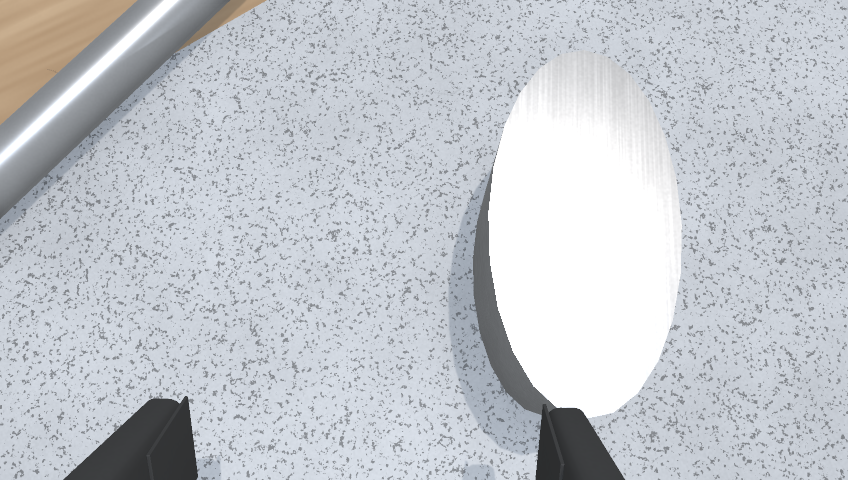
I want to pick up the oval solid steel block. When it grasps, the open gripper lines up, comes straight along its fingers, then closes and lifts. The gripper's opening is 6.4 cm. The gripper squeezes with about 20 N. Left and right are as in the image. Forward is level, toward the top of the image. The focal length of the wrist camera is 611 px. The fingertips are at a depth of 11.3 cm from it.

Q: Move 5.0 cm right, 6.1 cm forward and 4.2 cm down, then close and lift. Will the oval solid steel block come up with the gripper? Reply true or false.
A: true
